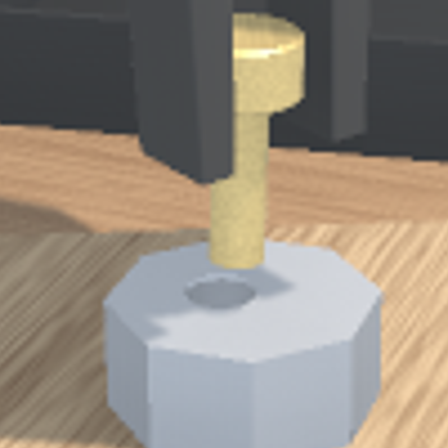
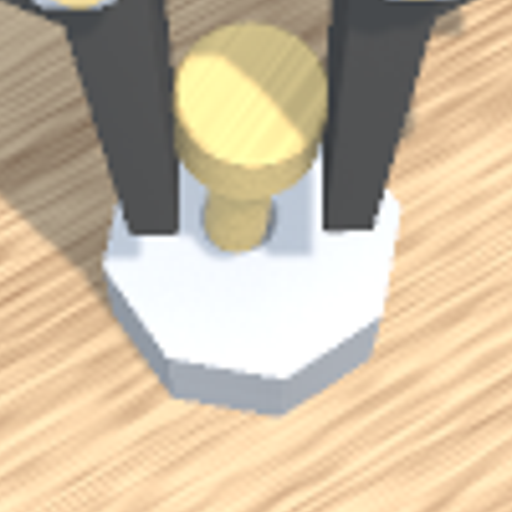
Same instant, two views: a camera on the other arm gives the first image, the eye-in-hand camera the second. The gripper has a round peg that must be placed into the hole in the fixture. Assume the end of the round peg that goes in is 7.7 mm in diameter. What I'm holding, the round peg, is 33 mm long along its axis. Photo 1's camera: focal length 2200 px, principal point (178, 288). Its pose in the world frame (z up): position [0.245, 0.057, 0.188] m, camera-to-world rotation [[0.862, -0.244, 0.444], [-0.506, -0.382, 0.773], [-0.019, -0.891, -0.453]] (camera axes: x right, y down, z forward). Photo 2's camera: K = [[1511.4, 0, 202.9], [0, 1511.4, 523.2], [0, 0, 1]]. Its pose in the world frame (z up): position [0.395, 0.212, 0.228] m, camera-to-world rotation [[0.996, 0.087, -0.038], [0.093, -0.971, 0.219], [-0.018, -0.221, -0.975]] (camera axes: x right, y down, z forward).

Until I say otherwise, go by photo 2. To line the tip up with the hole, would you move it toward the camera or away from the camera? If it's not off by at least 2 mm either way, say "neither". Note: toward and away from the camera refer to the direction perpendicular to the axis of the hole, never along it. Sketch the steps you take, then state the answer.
Photo 2: tip at (236, 223), hole at (238, 215)
Photo 1: tip at (236, 257), hole at (220, 291)
Let g be the gap along the axis, d the offset away from photo 2's camera, and s the offset to the right in photo 2
s ≈ -0.4 mm
In photo 2 it looks -1.0 mm out along the axis: 0.41 g + 0.91 d = -1.0
In photo 1 it looks 4.7 mm out along the axis: 0.89 g + 0.37 d + 0.26 s = 4.7
Solving: g = 7.2 mm, d = -4.3 mm
Final answer: Away
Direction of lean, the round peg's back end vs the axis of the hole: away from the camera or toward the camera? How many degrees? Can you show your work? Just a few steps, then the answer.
Tip at (236, 223)
30 mm back along its center line: (250, 104)
If it were straight, that would be at (236, 104)
The difference has a component of 0.6 px away from the camera
At about 8.73 px/mm, that's 0.6 / 8.73 = 0.1 mm
Its back end leans asin(0.1 / 30) = 0° that way
Final answer: 0°
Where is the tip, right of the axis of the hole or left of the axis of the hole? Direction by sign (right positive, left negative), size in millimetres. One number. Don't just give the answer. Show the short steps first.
Tip at (236, 223), hole at (238, 215)
Gap along the axis ≈ 7.1 mm
Pushed straight in, it lands at (235, 246)
Its miss has a component of 2.7 px left
Scale that way ≈ 7.76 px/mm
Offset = 2.7 / 7.76 = 0.3 mm
Final answer: -0.3
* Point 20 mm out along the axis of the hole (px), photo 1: (219, 161)
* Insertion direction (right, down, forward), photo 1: [0.02, 0.89, 0.45]
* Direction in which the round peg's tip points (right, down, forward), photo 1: [-0.02, 0.90, 0.43]
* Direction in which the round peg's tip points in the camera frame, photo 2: [-0.03, 0.22, 0.97]
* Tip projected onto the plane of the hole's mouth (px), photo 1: (236, 303)
